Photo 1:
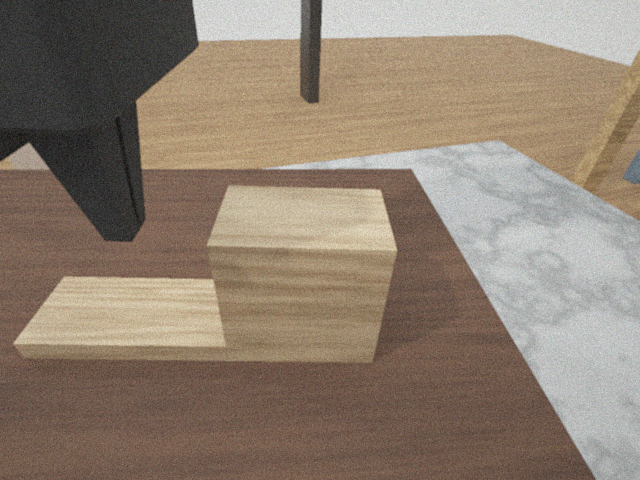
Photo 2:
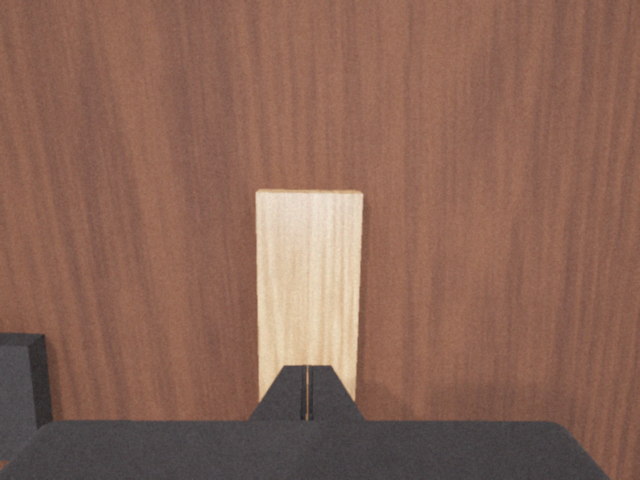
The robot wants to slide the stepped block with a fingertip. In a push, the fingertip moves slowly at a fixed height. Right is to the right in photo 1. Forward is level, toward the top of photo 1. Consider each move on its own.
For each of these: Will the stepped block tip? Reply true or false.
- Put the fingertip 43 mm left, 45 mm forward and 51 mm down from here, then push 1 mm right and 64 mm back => false
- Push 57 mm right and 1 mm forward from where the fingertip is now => false
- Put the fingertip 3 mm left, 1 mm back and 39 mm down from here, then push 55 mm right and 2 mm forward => false
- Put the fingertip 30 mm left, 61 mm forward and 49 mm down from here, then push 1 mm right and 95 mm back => false
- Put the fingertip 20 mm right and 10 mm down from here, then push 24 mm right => false
